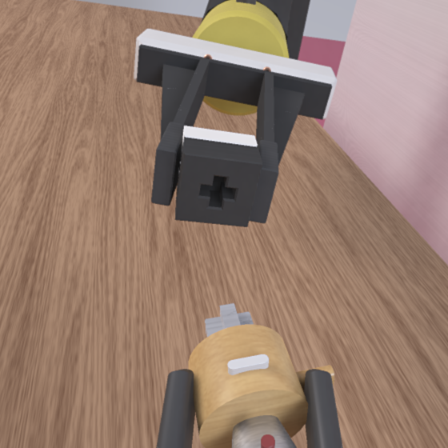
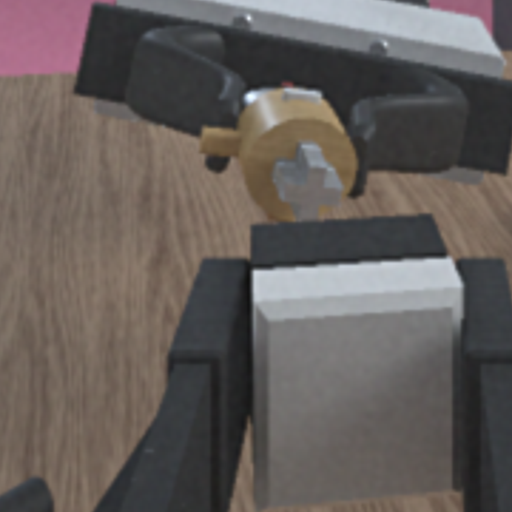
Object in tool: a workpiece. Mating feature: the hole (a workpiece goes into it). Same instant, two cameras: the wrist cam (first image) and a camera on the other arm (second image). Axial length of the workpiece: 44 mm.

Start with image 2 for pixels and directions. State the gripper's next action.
Tilt the workpiece's tail end 6.1° right and 3.4° to the far side, pivoting on its tip. Twist it 11.5° clockwise, as seen from its tail end. Move the workpiece 1 mm right and 5 mm to the near side. Then slide it straight in.
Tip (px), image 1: (227, 320)
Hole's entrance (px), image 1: (217, 192)
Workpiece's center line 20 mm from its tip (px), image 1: (245, 387)
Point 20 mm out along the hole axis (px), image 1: (221, 227)
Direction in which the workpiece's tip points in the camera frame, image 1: [-0.23, -0.53, 0.82]
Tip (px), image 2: (312, 195)
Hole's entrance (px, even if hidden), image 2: (342, 308)
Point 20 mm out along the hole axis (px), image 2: (329, 245)
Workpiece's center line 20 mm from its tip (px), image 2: (294, 152)
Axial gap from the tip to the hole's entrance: 53 mm
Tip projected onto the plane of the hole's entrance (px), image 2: (340, 344)
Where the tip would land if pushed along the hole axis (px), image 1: (216, 205)
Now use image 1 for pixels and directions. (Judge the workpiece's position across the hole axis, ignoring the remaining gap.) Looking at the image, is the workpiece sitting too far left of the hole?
Yes
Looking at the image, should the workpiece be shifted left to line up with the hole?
No
